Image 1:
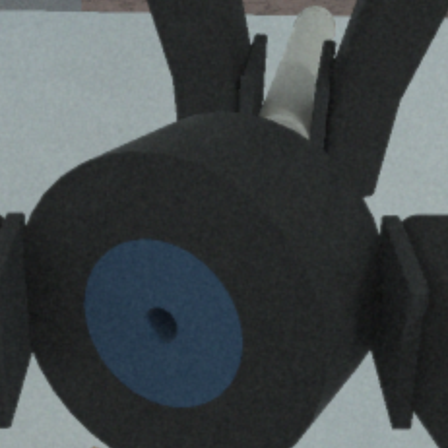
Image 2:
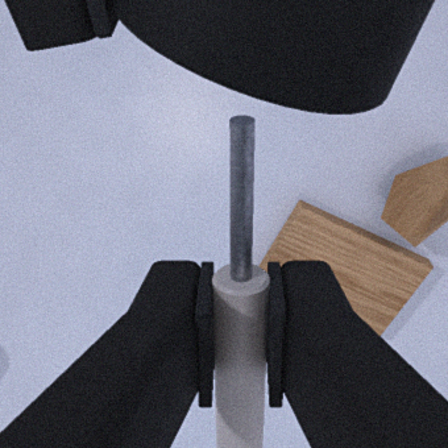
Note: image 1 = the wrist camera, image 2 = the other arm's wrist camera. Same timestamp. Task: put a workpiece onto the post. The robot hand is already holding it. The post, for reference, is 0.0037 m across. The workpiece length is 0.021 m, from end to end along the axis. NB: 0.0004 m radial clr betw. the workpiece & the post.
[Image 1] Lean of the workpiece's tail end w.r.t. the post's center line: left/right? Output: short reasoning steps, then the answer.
Leading end at (241,263)
20 mm back along its center line: (166,321)
If it were straight, that would be at (218,337)
The difference has a component of 54.8 px left
At about 8.63 px/mm, that's 54.8 / 8.63 = 6.3 mm
Its tail end leans asin(6.3 / 20) = 18° that way, so its leading end points right
=> Left
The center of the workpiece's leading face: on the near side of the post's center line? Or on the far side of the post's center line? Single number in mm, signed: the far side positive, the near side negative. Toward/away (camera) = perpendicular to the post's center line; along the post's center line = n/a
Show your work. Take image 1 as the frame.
Image 1: leading end at (241,263), post at (259,206)
Image 2: leading end at (250,42), post at (242,119)
Let g be the gap along the axis, d the offset away from image 1's camera, and s the offset to the right in image 1
s ≈ -0.2 mm
In image 1 it looks 8.0 mm out along the axis: 0.39 g + 0.92 d = 8.0
In image 2 it looks 10.4 mm out along the axis: 0.93 g + 0.36 d + 0.07 s = 10.4
Solving: g = 9.4 mm, d = 4.7 mm
=> 4.7
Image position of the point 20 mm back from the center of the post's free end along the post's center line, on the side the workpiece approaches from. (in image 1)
(240,268)
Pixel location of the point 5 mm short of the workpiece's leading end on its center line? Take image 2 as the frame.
(262,6)
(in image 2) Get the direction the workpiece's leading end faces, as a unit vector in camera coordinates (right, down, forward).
[-0.32, 0.72, 0.61]
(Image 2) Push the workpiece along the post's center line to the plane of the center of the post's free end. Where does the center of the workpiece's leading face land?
(249,108)
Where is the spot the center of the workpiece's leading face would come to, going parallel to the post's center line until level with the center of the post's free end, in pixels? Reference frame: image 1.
(249,235)
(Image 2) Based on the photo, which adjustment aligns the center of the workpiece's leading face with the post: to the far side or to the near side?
Near side
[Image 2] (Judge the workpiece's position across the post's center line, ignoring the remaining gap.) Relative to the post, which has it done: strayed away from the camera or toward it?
away
